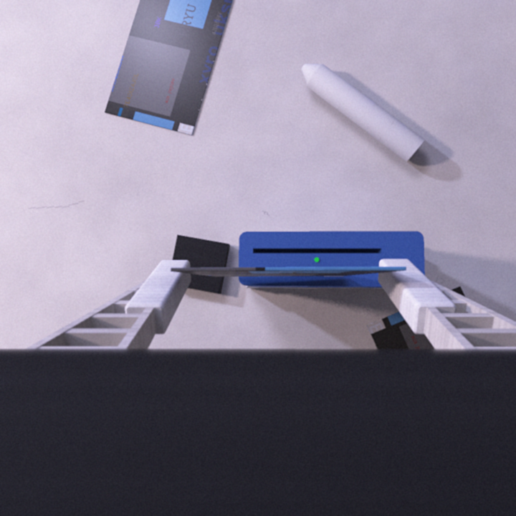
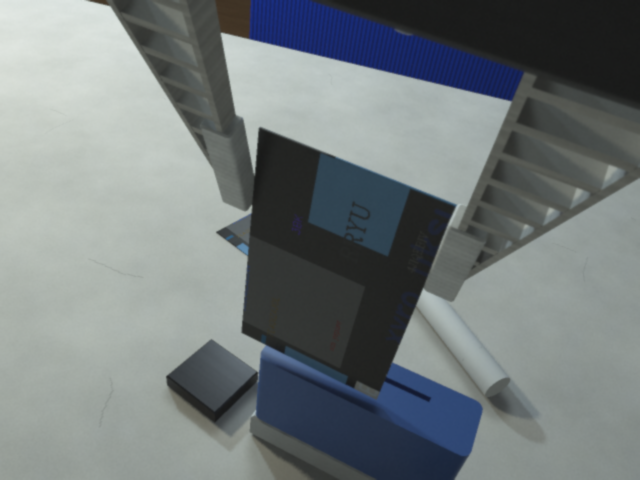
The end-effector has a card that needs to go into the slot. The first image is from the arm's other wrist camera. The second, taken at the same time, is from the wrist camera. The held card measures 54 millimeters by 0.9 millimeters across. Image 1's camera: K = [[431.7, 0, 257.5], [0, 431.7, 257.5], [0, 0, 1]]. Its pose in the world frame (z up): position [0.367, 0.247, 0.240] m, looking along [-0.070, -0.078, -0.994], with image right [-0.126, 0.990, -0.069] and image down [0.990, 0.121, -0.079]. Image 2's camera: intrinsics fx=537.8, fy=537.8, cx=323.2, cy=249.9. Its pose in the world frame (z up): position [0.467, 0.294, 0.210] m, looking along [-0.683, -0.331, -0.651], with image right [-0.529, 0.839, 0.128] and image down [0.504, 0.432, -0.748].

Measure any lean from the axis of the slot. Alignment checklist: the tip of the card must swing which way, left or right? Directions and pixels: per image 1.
right

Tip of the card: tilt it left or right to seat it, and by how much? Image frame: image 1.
Right by 2.4°

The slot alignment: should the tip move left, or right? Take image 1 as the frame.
right

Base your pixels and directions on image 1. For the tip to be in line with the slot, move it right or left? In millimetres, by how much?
16 mm right

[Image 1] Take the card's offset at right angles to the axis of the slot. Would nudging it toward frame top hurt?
No

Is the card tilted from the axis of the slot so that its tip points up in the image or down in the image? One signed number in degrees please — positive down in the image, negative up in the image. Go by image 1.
-1.3

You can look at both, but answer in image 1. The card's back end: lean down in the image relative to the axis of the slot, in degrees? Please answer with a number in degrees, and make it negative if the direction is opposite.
1.3

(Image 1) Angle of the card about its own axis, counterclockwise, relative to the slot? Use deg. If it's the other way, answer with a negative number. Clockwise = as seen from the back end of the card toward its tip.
0.5
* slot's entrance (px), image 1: (316, 250)
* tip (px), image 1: (279, 275)
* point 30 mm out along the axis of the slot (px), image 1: (322, 242)
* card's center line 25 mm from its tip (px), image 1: (280, 274)
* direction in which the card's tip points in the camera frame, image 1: [0.03, 0.06, 1.00]
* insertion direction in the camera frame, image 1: [0.07, 0.08, 0.99]
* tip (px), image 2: (307, 364)
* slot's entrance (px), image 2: (358, 366)
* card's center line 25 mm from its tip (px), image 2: (317, 320)
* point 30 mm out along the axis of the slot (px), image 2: (374, 311)
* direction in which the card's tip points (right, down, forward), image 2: [-0.16, 0.72, 0.68]
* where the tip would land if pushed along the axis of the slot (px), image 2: (306, 369)
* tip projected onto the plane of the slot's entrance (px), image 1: (279, 275)
